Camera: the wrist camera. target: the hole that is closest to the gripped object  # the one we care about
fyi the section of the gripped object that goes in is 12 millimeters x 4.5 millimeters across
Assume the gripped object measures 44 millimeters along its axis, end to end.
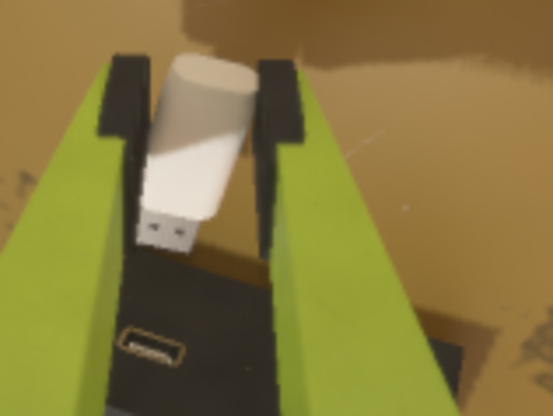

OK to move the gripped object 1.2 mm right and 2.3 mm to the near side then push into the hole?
Not yet. Tilt the gripped object's tail end 7 degrees left and 6 degrees to the far side, pivoting on its tip. Twist it 17 degrees clockwise, as seen from its tail end. Then make that move, and slide it straight in.

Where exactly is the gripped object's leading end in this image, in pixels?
x=161, y=239

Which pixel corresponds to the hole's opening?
x=151, y=346

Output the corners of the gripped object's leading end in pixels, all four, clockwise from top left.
x=133, y=225, x=190, y=237, x=189, y=253, x=131, y=241

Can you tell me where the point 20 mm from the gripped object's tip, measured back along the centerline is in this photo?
x=184, y=170

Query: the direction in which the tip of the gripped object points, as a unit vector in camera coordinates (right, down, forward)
[-0.27, 0.79, 0.54]

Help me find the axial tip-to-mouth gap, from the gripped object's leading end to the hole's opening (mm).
29.6

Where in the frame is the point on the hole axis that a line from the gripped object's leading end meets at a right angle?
x=166, y=248

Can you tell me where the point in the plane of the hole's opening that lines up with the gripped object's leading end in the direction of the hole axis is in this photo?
x=147, y=338
